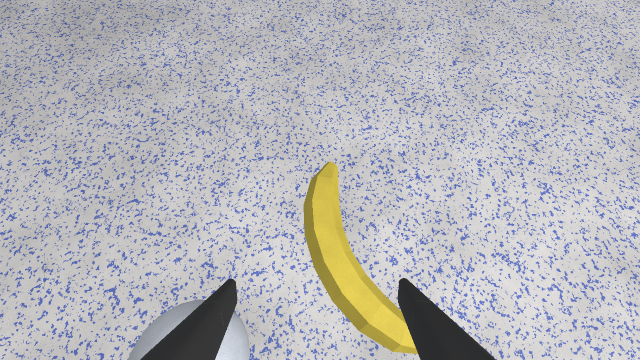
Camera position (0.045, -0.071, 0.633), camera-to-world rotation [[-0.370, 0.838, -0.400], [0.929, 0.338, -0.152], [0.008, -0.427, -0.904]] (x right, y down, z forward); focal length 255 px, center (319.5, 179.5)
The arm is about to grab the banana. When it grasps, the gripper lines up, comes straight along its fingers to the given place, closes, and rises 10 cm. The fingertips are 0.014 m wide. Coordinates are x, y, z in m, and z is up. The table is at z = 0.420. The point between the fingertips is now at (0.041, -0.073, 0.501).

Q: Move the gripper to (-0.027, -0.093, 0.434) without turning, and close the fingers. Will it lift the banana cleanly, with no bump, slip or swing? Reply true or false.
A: true

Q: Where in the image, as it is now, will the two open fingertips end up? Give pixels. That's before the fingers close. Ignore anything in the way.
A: (279, 200) and (371, 199)

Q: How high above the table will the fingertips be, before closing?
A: 0.014 m
